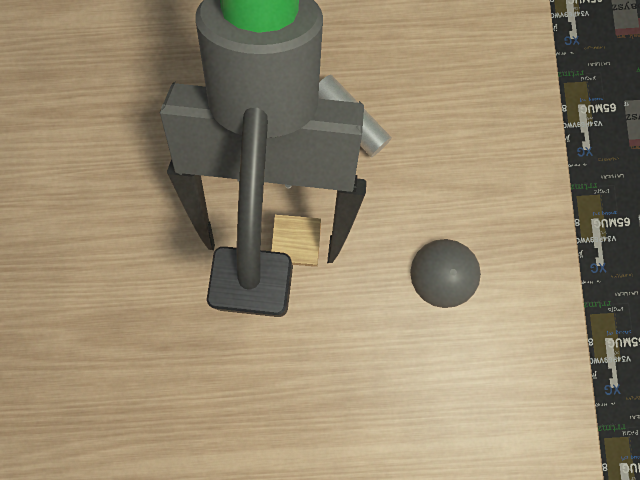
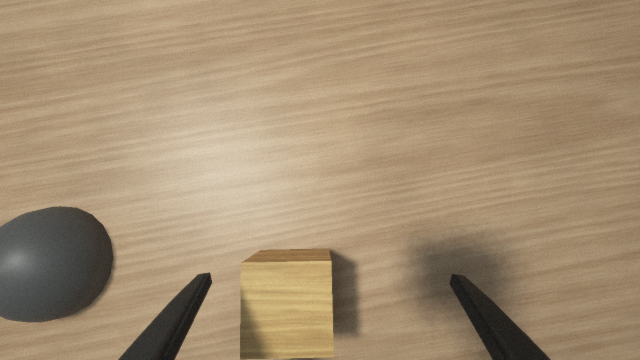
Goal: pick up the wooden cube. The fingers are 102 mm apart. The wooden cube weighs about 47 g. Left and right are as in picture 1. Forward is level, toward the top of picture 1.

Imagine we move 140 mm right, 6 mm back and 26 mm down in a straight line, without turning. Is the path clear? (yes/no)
no
